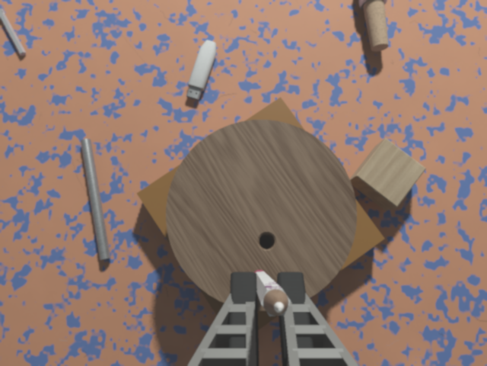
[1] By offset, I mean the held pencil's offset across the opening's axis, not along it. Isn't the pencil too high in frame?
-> No

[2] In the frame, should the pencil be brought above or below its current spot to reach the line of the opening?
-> Above

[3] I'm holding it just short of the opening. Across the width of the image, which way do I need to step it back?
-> To the right.

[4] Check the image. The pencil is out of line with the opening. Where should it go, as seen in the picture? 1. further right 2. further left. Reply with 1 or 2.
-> 1
